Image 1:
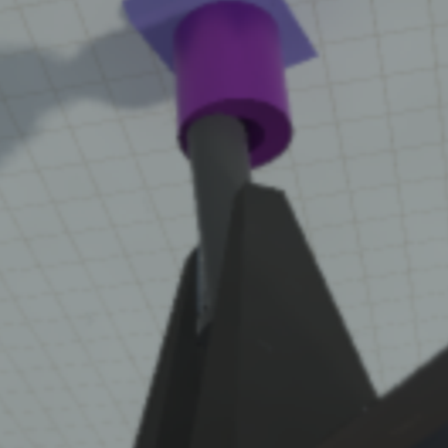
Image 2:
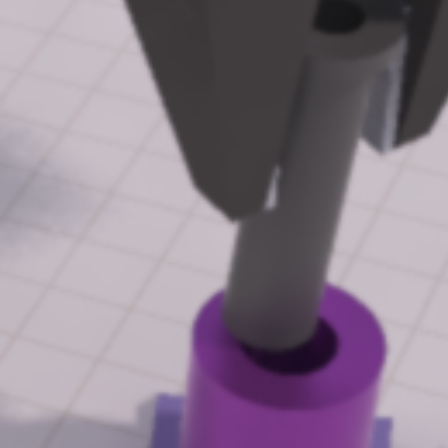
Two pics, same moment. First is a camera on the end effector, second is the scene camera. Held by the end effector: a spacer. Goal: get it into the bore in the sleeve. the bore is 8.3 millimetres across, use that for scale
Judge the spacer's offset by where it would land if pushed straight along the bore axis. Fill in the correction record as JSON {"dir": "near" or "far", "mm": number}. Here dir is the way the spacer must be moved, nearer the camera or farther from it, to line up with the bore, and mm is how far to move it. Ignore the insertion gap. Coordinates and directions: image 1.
{"dir": "far", "mm": 1}

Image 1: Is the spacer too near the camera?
Yes

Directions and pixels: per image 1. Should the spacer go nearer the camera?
No

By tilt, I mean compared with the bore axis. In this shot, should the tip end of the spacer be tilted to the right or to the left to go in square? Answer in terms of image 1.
It should be tilted to the right.

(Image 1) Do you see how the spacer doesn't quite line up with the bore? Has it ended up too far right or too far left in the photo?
It's ended up too far left.

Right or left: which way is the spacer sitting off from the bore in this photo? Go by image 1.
left

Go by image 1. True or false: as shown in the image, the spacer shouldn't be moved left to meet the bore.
True
